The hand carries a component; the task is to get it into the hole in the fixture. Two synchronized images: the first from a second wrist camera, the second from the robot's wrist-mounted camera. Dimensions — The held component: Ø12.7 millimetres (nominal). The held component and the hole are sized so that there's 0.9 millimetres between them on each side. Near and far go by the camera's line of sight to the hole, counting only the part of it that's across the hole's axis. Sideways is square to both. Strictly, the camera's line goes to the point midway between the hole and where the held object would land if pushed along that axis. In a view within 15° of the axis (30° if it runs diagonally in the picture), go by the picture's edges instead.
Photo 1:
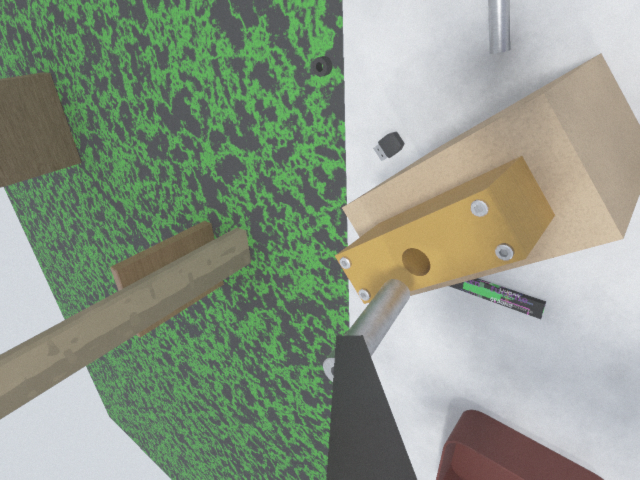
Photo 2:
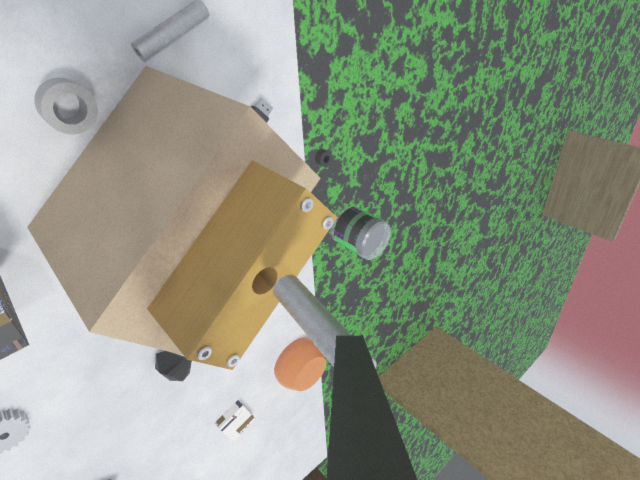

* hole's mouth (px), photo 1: (415,262)
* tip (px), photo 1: (396,291)
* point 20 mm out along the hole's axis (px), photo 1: (393,283)
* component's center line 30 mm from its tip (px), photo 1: (367,331)
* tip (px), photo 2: (285,286)
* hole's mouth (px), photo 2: (265,280)
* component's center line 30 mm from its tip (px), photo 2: (324,330)
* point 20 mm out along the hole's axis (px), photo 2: (291,302)
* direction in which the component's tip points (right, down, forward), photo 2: [-0.55, -0.49, 0.68]
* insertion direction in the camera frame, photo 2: [-0.66, -0.41, 0.62]
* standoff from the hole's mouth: 16.3 mm
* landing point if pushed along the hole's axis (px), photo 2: (263,269)
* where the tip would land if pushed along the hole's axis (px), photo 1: (414,273)

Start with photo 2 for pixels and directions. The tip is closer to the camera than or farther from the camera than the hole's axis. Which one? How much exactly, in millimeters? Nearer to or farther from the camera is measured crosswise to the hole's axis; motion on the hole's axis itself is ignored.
closer, 5.6 mm

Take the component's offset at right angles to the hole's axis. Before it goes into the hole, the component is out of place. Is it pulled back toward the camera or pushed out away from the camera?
Pulled back

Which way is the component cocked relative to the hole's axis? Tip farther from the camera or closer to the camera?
farther

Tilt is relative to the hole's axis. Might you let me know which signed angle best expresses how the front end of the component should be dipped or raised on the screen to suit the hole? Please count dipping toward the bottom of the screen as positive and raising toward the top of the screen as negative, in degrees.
+8°

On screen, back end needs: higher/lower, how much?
Higher, 8°

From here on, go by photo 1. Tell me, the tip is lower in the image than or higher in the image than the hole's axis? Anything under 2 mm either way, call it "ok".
lower

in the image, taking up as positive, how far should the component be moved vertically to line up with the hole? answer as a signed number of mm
+3.3 mm

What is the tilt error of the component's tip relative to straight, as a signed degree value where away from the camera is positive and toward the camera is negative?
+6°

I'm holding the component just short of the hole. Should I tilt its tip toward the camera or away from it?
Toward the camera.
